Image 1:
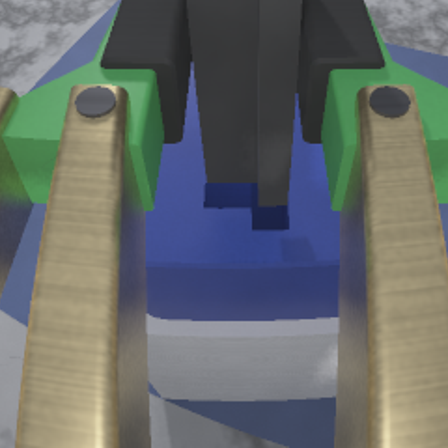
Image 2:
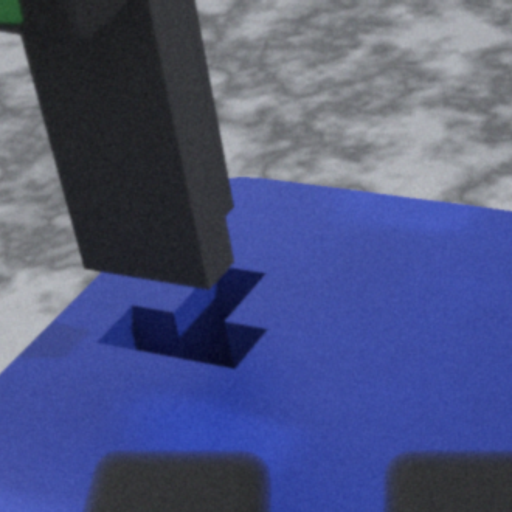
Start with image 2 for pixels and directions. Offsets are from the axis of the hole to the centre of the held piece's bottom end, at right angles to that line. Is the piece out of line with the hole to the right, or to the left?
left

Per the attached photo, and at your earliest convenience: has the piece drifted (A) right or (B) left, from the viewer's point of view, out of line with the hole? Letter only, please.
B

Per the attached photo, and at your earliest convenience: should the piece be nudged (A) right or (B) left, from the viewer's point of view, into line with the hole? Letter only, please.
A
